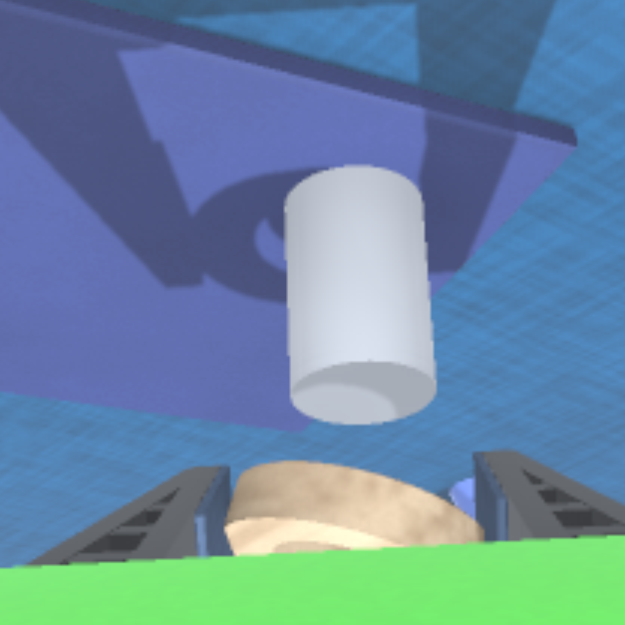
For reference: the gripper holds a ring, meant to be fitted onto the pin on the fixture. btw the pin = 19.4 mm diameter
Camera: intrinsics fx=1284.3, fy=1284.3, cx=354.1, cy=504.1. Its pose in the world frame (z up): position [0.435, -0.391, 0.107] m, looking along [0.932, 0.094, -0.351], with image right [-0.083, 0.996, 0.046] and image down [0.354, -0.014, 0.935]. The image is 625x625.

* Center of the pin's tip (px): (363, 394)
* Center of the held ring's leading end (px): (363, 516)
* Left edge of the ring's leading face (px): (238, 487)
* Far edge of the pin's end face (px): (364, 424)
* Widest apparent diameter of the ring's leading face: 260 px
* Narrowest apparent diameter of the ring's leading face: 84 px
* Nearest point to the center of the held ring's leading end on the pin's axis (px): (369, 503)
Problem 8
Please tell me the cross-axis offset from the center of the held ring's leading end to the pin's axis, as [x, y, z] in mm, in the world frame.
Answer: [-5.2, 0.4, 0.0]
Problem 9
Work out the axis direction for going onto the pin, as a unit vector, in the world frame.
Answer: [0.00, 0.00, -1.00]
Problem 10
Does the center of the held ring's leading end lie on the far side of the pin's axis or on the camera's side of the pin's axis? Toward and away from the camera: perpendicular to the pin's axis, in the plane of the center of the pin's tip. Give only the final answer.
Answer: Far side
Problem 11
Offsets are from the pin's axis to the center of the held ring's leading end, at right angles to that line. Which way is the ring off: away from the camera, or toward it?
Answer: away
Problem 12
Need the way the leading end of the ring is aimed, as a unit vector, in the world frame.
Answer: [-0.04, 0.29, -0.96]
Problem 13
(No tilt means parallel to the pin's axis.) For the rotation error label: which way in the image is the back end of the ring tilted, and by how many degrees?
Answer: Left, 17°
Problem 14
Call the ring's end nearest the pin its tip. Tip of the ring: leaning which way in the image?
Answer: Right
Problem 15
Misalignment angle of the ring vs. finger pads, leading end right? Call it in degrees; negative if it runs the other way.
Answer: 17
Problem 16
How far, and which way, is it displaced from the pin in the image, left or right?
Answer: 0.9 mm left
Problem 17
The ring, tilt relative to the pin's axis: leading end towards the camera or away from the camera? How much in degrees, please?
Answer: 0°
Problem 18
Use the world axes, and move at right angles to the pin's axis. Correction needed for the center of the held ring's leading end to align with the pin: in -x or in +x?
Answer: -x
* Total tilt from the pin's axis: 17°
